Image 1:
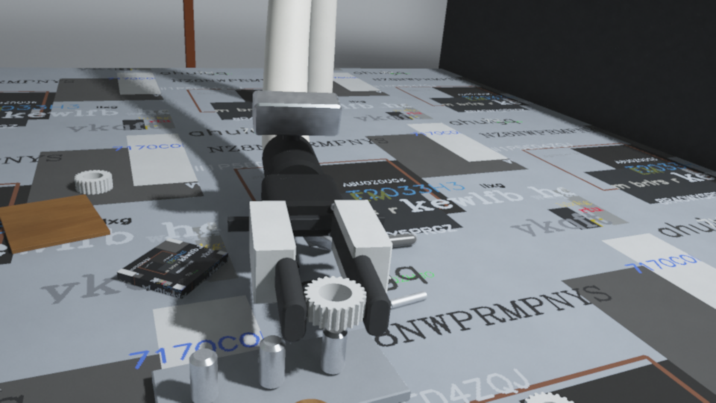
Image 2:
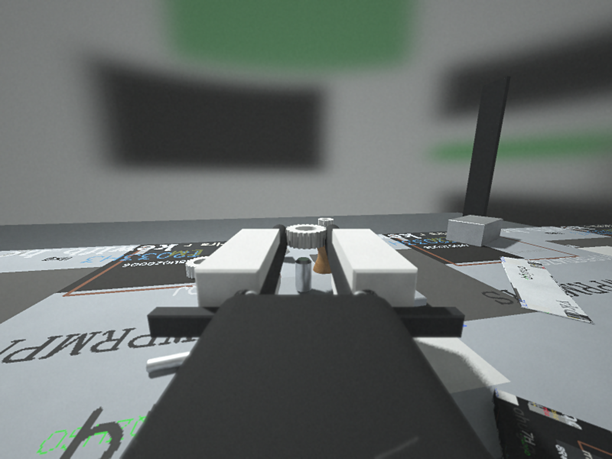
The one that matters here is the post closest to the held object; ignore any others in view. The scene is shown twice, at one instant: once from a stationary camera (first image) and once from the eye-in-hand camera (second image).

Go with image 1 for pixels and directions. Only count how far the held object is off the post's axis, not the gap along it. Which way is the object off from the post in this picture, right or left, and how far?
Left, 1.3 mm

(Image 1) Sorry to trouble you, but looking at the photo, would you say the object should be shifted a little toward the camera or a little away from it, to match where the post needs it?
away
